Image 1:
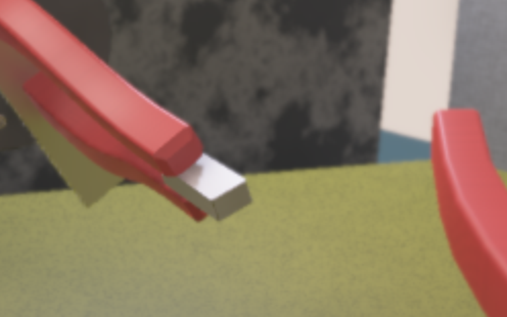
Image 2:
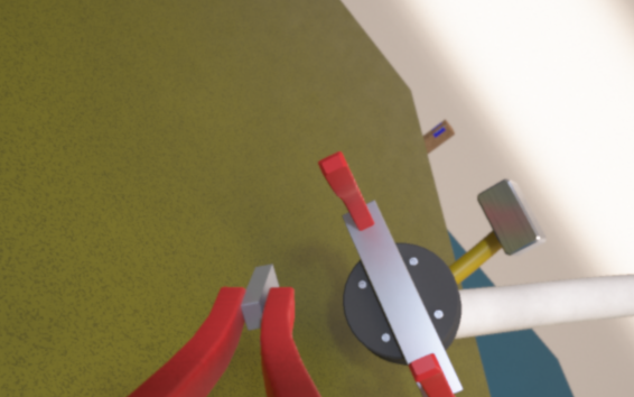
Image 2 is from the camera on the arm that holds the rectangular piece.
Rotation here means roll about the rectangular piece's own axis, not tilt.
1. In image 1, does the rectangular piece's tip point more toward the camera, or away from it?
Toward
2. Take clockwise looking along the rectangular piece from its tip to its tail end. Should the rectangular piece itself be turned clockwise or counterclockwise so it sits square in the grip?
Counterclockwise
